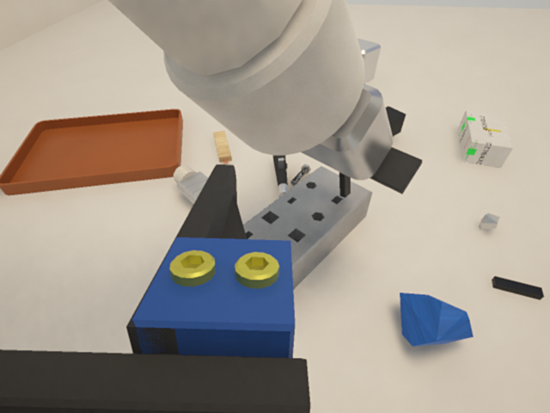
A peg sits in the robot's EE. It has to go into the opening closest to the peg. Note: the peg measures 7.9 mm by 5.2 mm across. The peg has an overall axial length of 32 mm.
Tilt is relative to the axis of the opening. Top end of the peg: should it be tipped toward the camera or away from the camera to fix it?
toward
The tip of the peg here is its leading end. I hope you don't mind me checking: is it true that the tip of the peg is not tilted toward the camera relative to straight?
No
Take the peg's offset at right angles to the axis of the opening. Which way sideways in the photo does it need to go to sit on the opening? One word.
left
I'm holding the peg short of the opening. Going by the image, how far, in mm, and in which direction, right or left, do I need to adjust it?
6.0 mm, left
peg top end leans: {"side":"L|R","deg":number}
{"side":"L","deg":10.3}
